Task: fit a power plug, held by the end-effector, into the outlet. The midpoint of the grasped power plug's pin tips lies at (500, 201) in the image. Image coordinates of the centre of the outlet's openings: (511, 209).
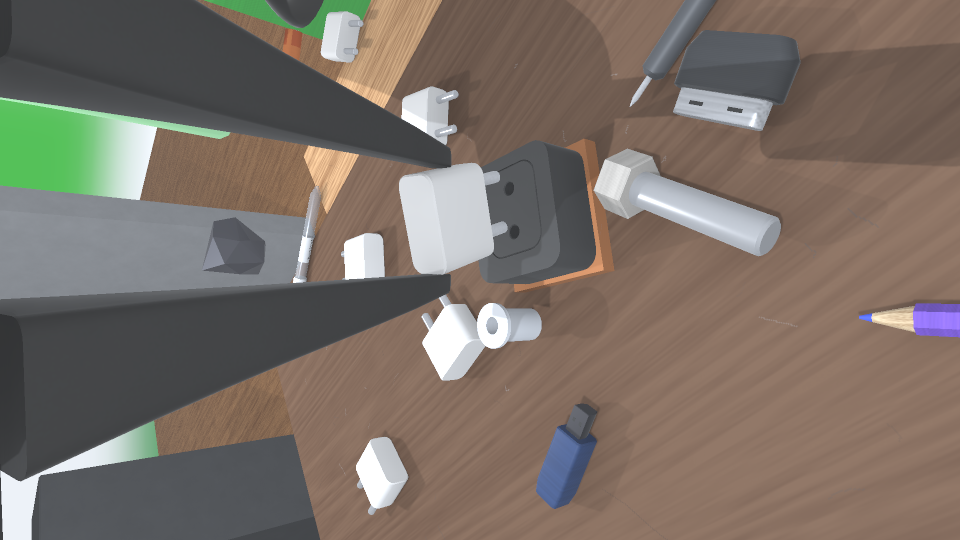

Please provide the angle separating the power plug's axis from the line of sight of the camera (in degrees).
39

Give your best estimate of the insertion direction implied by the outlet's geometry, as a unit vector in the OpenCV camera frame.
[0.75, 0.04, 0.66]

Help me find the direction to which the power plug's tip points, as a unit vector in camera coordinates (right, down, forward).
[0.64, -0.28, 0.72]

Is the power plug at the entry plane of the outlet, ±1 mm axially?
no

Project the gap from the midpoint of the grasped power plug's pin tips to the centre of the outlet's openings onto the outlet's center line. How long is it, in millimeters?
21.7 mm

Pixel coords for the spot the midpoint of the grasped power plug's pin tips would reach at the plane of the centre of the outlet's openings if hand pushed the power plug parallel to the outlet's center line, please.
(539, 208)

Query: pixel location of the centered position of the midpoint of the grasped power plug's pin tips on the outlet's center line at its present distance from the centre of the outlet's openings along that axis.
(472, 203)

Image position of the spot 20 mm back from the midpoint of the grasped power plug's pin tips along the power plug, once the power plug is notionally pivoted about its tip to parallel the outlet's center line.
(458, 195)

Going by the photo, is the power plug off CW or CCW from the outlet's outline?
It's off 15° CW.

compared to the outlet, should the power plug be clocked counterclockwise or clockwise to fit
counterclockwise

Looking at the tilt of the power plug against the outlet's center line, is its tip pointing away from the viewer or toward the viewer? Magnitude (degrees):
11 deg away

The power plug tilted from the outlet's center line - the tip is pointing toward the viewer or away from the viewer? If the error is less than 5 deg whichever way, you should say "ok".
away

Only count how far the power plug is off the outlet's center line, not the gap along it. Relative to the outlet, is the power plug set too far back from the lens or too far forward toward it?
Too far forward toward the lens, 15.7 mm.

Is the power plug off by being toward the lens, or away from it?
Toward the lens, 15.7 mm.

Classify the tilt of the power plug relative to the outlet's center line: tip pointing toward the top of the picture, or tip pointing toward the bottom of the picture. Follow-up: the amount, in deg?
16 deg up

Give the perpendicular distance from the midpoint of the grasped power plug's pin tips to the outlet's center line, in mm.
15.9
